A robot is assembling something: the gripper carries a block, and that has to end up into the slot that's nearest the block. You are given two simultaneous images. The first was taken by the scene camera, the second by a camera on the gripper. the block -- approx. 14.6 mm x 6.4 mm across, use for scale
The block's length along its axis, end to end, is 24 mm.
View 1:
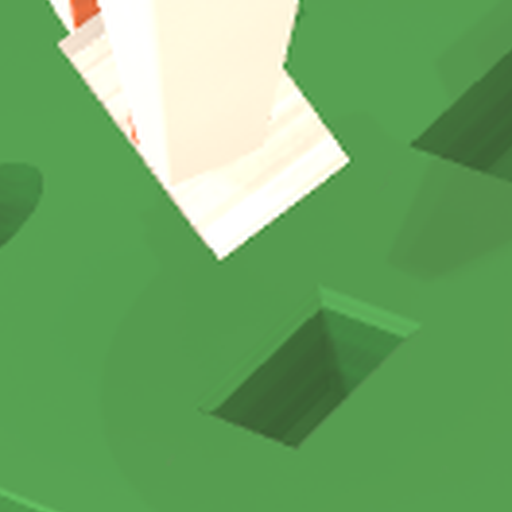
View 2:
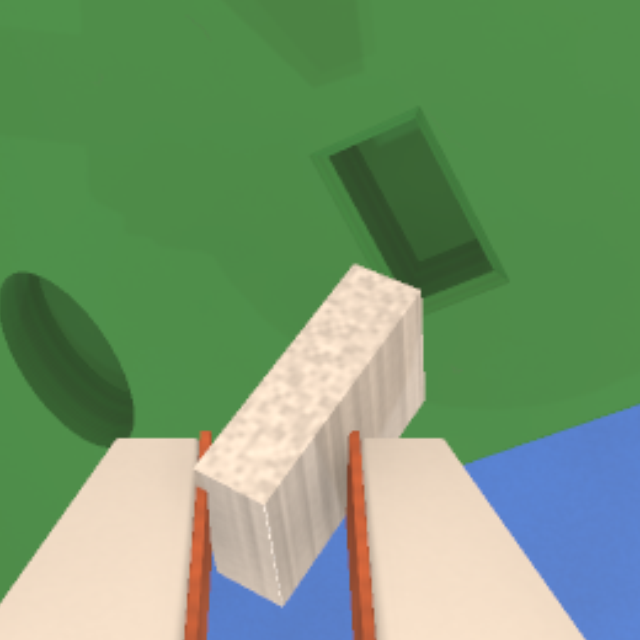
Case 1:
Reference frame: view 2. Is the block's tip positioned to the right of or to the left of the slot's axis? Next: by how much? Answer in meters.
right, 0.0012 m

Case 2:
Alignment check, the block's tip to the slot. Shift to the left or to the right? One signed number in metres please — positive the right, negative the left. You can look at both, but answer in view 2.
-0.0012

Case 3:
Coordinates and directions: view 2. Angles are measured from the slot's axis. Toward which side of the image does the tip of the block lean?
Right

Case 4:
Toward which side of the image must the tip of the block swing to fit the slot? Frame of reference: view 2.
Left

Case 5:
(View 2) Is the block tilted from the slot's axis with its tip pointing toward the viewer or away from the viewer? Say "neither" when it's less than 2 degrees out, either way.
toward

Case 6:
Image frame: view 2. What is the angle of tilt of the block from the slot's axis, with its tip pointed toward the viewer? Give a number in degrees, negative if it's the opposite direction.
27

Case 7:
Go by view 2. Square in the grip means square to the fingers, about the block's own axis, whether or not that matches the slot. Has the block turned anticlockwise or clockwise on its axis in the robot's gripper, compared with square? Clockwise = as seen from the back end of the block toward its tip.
anticlockwise

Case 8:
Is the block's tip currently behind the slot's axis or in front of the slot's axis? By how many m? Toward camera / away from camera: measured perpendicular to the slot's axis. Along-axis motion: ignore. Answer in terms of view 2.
behind, 0.0017 m

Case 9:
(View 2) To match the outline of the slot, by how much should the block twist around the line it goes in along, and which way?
Anticlockwise, 32°.

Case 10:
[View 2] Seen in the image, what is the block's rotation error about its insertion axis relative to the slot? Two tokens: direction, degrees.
clockwise 32
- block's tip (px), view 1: (276, 201)
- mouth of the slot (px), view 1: (308, 365)
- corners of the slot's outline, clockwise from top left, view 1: (209, 403), (321, 296), (404, 327), (294, 437)
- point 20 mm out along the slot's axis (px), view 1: (292, 197)
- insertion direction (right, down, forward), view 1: [0.00, 0.85, 0.53]
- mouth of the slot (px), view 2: (409, 218)
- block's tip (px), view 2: (390, 333)
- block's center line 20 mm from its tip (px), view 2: (265, 504)
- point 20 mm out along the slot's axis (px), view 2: (383, 308)
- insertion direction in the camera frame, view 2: [0.20, -0.37, 0.91]
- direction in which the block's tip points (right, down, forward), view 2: [0.54, -0.62, 0.57]
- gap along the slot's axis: 0.0209 m
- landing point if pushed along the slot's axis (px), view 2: (417, 236)
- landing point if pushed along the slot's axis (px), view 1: (293, 376)

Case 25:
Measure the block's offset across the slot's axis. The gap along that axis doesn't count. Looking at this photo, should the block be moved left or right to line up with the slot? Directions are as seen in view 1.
It should be moved right.

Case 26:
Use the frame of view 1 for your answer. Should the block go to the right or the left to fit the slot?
It should go to the right.
